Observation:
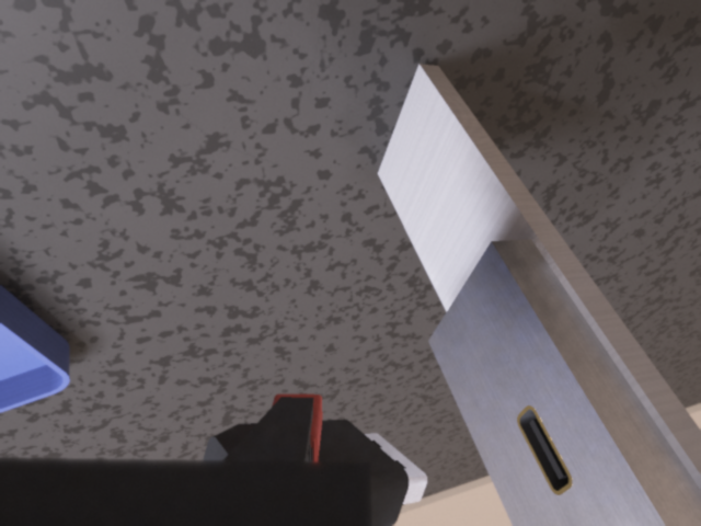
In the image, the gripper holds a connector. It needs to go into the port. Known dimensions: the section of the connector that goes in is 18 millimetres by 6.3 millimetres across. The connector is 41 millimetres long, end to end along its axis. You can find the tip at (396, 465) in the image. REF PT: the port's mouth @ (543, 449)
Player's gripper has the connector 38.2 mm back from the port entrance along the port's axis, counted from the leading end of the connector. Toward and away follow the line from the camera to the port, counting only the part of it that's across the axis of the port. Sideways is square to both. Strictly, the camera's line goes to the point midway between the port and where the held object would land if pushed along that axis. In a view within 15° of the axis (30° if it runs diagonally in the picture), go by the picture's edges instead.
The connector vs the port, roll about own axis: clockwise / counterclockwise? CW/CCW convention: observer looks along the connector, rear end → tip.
counterclockwise

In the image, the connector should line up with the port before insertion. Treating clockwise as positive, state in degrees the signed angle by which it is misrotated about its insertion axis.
-32°
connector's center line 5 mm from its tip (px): (379, 467)

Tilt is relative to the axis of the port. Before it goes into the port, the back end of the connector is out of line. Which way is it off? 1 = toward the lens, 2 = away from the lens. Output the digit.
1

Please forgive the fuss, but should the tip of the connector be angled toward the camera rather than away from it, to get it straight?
Yes
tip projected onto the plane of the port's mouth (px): (535, 435)

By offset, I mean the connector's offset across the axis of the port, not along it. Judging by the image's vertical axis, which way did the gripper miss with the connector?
Up
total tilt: 21 degrees
